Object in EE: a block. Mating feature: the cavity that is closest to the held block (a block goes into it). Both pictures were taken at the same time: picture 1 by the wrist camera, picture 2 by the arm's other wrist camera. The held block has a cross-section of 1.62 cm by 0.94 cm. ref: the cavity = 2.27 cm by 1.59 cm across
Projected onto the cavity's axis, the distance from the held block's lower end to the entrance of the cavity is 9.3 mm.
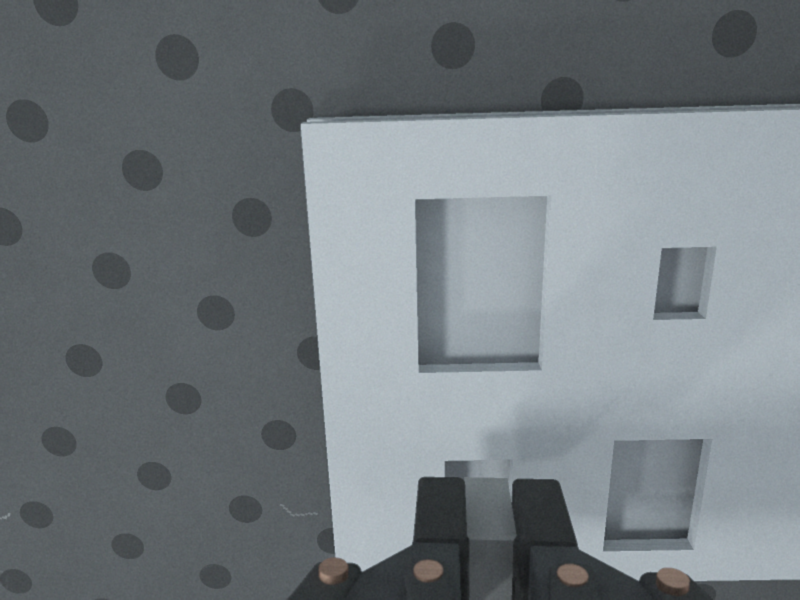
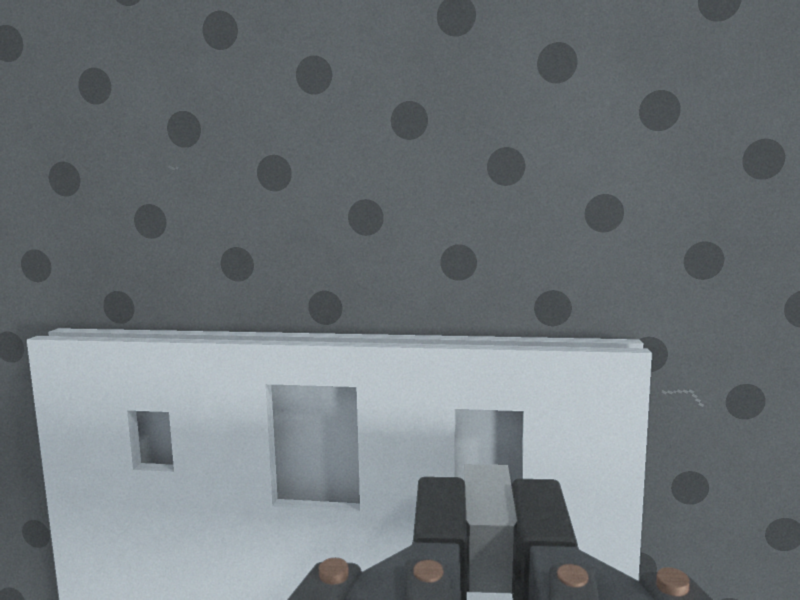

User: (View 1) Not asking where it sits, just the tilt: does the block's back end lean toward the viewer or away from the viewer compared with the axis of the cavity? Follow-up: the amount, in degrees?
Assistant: 6° toward

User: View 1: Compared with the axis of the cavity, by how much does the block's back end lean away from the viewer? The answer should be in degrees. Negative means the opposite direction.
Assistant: -6

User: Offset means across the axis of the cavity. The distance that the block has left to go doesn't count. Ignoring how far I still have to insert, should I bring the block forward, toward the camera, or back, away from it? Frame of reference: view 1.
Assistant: I should bring it back.

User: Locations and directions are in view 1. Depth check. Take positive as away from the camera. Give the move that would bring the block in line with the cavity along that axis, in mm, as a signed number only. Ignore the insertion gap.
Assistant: +5.0

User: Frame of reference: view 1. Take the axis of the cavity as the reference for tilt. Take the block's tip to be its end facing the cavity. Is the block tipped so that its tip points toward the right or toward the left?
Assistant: Its tip points toward the right.

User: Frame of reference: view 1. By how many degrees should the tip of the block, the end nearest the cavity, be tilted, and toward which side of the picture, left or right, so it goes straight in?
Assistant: 3° to the left
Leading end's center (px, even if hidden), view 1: (485, 508)
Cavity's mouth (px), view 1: (477, 500)
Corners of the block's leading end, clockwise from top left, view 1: (466, 478), (504, 478), (502, 537), (466, 536)
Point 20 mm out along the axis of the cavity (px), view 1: (487, 562)
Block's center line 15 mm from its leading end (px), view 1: (488, 551)
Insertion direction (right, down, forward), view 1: [0.01, -0.36, 0.93]
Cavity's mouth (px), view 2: (488, 456)
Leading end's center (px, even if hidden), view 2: (485, 495)
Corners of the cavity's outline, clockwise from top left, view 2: (454, 408), (524, 411), (522, 503), (454, 499)
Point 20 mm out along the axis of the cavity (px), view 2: (487, 497)
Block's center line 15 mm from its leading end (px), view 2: (489, 538)
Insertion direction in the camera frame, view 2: [0.14, -0.19, 0.97]
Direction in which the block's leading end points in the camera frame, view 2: [0.07, -0.27, 0.96]
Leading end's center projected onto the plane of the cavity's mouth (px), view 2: (485, 476)
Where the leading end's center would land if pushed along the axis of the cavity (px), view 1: (480, 482)

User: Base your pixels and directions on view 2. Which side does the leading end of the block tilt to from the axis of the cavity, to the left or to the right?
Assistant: Left

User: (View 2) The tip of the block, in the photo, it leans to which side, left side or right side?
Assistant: left
